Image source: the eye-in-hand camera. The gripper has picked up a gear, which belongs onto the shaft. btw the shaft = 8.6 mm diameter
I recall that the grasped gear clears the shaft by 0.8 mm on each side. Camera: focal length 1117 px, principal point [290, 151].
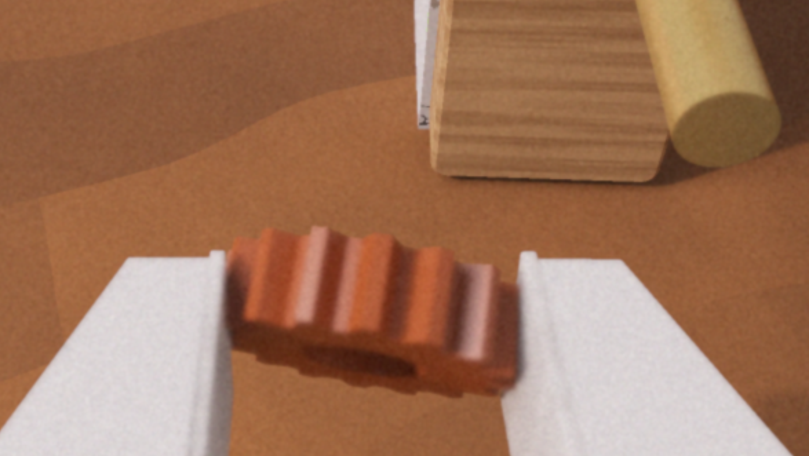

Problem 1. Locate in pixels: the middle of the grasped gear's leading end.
[375, 277]
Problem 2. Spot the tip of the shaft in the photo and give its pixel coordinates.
[726, 130]
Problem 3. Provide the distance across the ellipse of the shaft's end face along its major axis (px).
111 px
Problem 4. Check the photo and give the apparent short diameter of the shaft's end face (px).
72 px
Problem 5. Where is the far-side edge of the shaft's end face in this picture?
[725, 166]
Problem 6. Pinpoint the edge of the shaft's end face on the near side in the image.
[726, 92]
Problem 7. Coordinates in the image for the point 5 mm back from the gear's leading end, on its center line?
[365, 337]
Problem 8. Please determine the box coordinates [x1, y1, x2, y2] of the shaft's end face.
[672, 91, 780, 166]
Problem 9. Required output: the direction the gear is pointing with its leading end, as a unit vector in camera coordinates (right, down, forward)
[0.18, -0.92, 0.35]
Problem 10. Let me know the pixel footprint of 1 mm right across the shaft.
12.9
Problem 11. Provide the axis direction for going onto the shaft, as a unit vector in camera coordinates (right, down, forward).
[0.06, -0.70, 0.71]
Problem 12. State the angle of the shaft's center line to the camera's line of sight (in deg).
45.6°
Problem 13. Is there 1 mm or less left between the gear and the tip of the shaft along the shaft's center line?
No
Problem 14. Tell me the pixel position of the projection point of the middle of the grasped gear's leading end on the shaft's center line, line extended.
[756, 227]
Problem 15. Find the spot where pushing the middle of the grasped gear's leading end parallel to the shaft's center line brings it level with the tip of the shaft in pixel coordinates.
[376, 183]
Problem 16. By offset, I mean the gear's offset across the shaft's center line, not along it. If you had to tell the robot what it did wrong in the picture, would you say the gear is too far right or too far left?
I'd say it's too far left.
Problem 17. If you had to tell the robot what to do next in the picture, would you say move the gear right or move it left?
I'd say move it right.
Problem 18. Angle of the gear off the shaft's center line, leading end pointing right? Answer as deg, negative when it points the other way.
13.0
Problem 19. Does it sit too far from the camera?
Yes.
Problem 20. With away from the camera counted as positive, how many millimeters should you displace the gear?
-1 mm
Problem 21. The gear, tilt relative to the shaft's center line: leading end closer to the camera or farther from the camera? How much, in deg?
Closer, 22.0°
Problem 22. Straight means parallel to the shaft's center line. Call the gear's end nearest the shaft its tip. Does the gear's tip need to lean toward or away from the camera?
It needs to lean away from the camera.
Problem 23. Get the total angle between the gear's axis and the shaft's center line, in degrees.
25.4°
